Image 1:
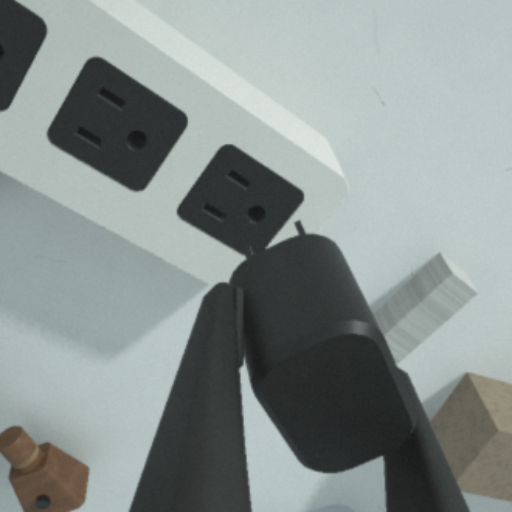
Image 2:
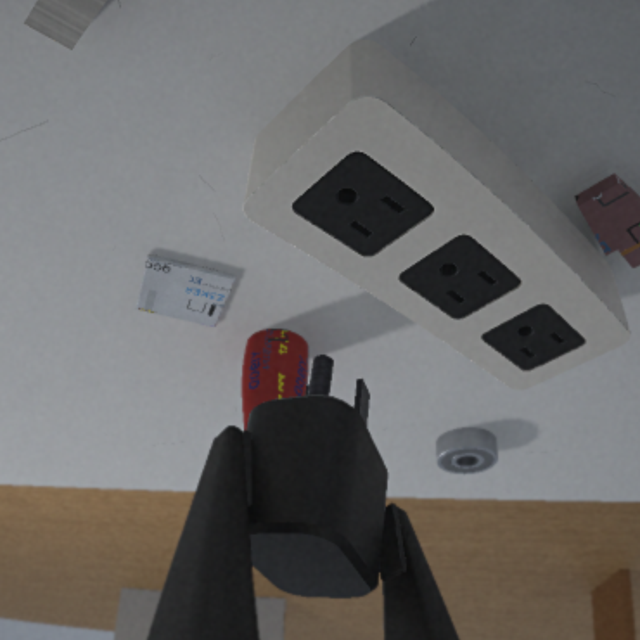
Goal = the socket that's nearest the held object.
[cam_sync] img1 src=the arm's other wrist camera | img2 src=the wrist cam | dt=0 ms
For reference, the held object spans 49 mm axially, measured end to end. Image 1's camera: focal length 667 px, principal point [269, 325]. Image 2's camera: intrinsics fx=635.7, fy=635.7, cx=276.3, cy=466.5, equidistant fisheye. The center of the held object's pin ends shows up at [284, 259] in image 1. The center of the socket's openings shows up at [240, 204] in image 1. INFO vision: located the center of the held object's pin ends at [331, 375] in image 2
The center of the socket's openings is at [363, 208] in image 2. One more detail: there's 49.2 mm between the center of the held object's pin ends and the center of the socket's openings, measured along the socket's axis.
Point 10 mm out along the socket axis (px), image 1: [243, 220]
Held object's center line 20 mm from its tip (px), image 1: [304, 311]
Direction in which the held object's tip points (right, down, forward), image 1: [-0.19, -0.63, 0.75]
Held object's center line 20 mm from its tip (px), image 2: [322, 447]
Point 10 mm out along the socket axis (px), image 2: [363, 232]
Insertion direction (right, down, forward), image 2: [0.07, -0.90, 0.43]
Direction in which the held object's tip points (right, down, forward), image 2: [0.15, -0.86, 0.48]
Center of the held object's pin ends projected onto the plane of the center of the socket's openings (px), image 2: [335, 232]
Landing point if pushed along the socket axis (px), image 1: [262, 172]
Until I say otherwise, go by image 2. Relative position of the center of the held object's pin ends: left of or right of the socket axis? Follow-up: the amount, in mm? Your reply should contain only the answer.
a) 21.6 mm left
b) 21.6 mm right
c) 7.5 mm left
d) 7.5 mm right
c
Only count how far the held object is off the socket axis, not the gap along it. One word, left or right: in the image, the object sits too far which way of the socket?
left
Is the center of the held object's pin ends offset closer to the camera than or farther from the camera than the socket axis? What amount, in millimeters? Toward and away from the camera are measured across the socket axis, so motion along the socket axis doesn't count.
9.2 mm farther
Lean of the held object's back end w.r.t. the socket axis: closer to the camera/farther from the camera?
Closer
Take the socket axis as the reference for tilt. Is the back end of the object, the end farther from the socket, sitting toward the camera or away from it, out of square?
Toward the camera
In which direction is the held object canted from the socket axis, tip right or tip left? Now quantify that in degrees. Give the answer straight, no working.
4 deg right
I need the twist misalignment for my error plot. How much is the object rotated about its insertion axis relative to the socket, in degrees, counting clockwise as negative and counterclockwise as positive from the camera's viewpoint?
-30°
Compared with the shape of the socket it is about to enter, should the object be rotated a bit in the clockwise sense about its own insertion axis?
No
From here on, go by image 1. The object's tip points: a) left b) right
a
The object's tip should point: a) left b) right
b
